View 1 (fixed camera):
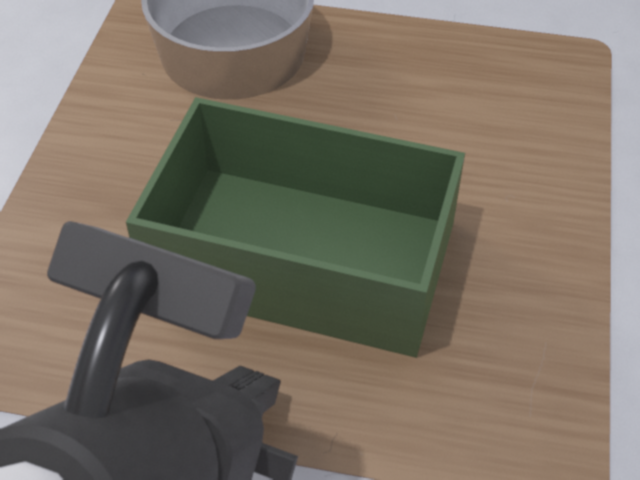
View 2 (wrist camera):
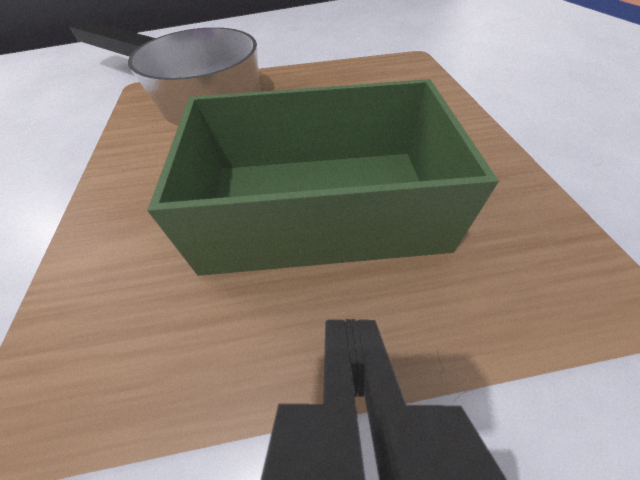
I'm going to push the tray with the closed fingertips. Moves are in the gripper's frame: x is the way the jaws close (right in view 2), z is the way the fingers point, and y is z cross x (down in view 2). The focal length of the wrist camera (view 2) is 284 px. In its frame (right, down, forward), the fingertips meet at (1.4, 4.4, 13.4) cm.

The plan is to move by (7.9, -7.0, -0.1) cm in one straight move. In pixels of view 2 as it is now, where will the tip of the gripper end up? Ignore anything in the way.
(541, 177)

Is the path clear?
Yes

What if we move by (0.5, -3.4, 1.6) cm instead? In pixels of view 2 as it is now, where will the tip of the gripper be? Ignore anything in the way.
(358, 254)

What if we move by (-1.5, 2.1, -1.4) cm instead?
(318, 391)

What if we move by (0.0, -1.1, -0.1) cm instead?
(350, 311)
